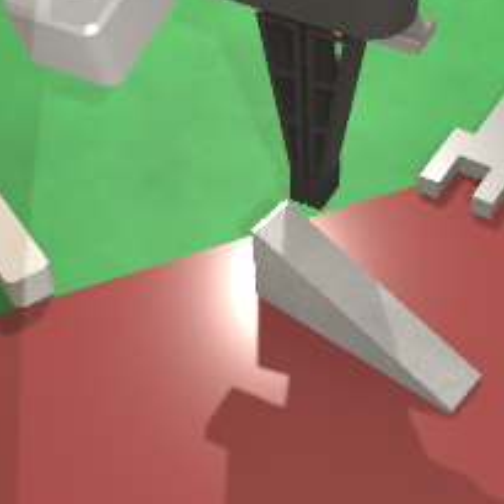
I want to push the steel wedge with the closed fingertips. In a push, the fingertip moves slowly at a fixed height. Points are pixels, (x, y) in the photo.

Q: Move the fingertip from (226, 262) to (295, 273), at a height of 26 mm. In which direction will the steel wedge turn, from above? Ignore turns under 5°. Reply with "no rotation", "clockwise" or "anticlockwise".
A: clockwise
